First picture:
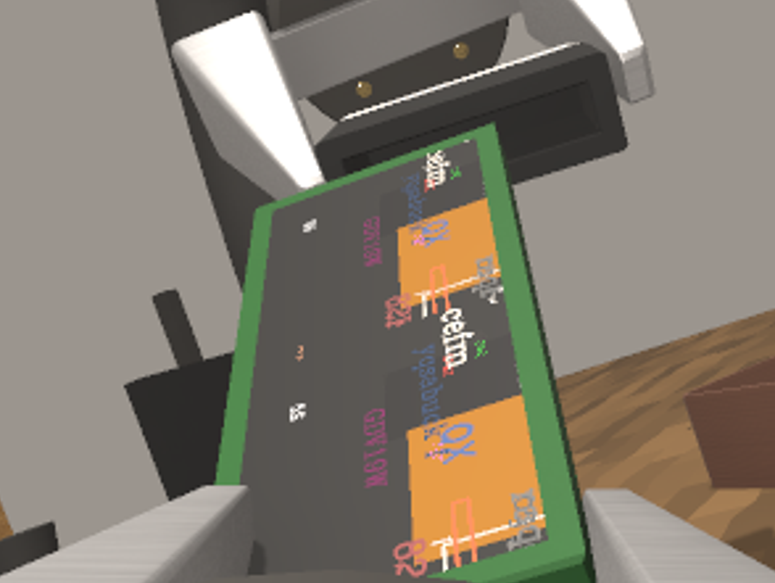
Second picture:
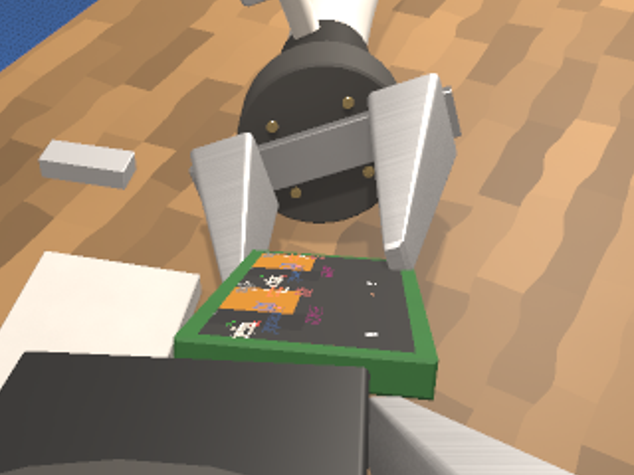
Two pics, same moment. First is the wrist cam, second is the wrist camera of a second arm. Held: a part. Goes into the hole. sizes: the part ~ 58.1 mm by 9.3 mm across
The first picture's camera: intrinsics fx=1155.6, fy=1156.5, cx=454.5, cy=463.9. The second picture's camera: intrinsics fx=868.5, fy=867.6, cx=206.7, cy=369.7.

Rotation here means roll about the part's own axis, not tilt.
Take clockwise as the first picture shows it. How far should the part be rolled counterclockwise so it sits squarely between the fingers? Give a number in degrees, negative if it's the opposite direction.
-20

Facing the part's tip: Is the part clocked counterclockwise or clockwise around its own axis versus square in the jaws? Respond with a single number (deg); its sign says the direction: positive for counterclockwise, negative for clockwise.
-20

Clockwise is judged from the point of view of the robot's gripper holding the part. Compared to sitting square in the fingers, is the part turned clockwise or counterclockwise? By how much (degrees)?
20° counterclockwise

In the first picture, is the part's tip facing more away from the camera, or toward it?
Away

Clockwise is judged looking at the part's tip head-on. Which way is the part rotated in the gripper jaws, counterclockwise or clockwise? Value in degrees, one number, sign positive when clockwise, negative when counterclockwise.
+20
